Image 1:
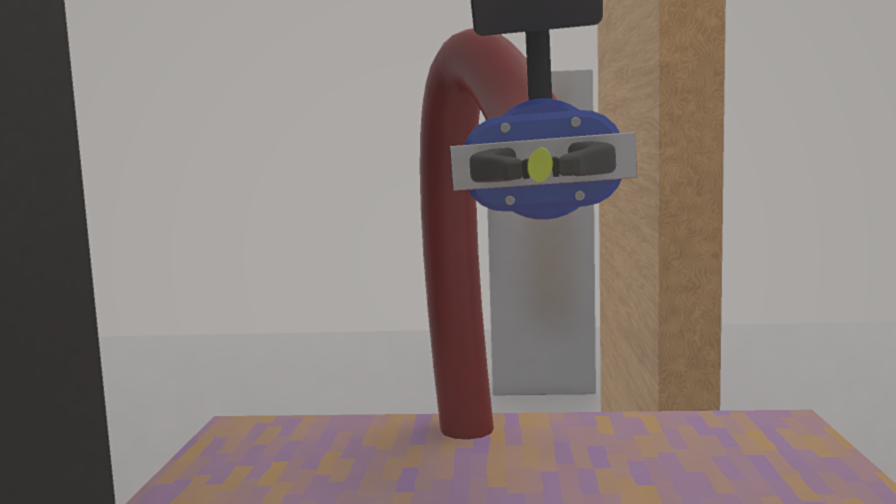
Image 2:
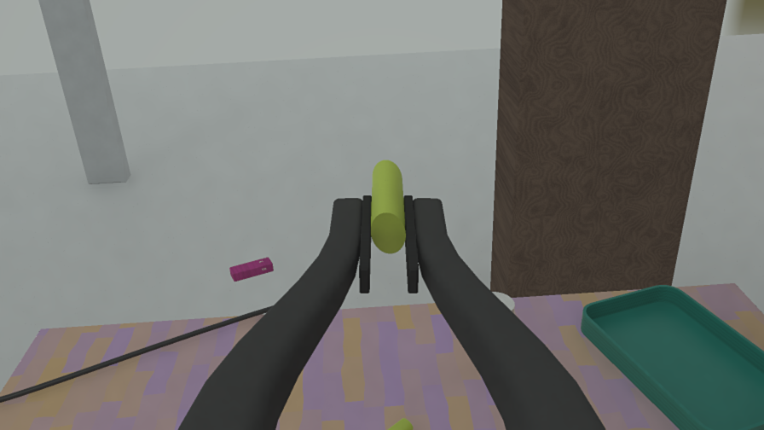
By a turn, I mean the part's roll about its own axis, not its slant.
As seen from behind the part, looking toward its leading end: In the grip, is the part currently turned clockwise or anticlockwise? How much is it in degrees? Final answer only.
Anticlockwise, 10°
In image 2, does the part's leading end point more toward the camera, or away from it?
Away
